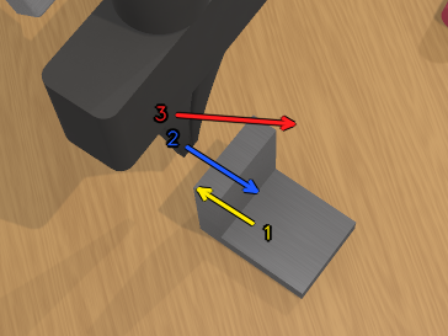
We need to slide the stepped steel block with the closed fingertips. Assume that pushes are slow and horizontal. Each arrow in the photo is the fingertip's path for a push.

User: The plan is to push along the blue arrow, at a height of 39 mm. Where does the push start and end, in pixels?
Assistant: From [187, 147] to [255, 191]

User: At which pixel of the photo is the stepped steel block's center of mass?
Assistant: [256, 201]

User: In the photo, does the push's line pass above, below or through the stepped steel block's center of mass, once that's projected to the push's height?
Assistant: Through it

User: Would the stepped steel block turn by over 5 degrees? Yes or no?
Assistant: No
